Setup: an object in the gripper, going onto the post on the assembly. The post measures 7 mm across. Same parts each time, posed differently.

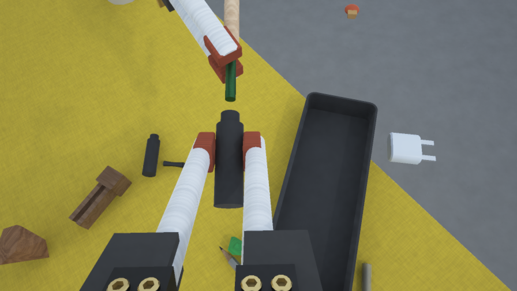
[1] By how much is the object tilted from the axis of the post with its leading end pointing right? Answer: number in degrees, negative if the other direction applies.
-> 0
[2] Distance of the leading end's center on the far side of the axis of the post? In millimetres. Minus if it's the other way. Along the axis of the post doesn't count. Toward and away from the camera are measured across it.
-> 0.0
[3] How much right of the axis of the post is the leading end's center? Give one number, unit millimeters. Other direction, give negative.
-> 0.0
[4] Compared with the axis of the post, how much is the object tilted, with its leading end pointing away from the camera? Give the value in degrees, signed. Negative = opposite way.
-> 0
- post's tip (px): (230, 99)

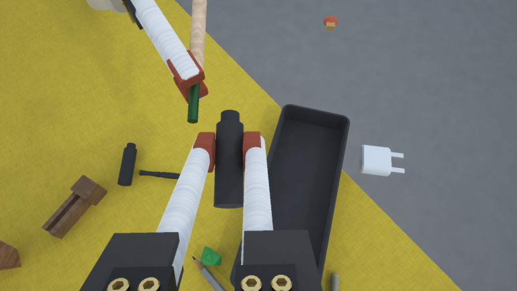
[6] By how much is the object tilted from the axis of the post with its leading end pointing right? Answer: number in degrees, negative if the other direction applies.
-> 0
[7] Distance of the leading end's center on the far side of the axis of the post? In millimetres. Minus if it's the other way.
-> -14.9
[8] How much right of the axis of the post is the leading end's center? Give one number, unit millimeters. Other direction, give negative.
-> 23.9
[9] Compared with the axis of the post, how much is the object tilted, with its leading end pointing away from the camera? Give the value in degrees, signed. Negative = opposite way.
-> 0
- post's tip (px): (192, 121)
